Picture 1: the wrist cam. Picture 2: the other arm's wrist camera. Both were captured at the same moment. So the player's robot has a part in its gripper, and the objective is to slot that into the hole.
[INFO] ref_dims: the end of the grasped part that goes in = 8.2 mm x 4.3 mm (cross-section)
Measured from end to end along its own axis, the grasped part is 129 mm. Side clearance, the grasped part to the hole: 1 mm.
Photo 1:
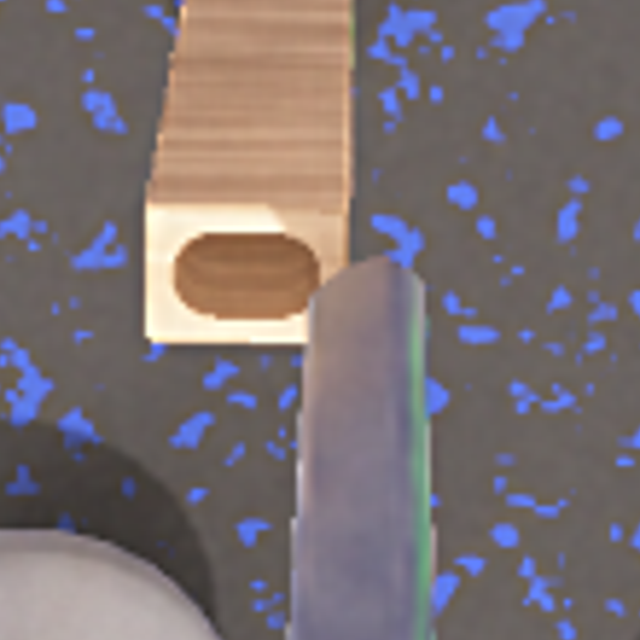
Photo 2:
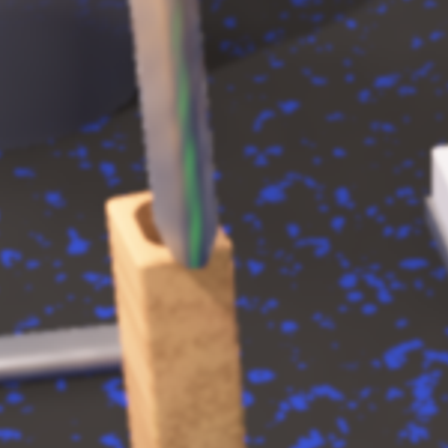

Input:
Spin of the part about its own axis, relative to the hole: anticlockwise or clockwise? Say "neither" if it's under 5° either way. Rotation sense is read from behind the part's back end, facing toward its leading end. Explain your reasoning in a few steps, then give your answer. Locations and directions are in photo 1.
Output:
Across its leading end, its midline runs from (332, 289) to (400, 268)
Matched to the hole, that would run from (330, 278) to (401, 279)
So it's rolled about 20° anticlockwise
Answer: Anticlockwise
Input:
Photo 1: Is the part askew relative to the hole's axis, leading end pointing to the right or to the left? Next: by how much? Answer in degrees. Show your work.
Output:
Leading end at (366, 278)
30 mm back along its center line: (363, 485)
If it were straight, that would be at (364, 480)
The difference has a component of 0.6 px to the left
At about 16.86 px/mm, that's 0.6 / 16.86 = 0.0 mm
Its back end leans asin(0.0 / 30) = 0° that way
Answer: 0°
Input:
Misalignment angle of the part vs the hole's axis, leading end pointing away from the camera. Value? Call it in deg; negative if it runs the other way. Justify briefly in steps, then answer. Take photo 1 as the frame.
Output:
If it were straight, the part would be seen about 23° from end-on
It's seen about 24° from end-on
Its back end leans 24 - 23 = 1° further from the camera, so its leading end points nearer to the camera
Answer: -1
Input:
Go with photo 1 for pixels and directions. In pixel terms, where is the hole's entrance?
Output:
(246, 275)
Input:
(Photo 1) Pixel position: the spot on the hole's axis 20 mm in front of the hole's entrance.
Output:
(233, 403)
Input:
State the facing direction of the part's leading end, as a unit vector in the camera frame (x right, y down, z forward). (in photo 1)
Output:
[0.01, -0.28, 0.96]
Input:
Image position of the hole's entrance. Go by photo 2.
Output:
(168, 221)
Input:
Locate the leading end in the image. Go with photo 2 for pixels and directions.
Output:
(189, 258)
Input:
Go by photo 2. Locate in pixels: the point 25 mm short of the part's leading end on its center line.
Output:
(168, 43)
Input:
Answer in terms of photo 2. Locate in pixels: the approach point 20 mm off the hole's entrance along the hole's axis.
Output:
(153, 54)
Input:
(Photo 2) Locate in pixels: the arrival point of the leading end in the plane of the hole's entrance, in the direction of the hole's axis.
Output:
(189, 260)
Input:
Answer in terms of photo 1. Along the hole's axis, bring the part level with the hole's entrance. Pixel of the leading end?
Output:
(366, 276)
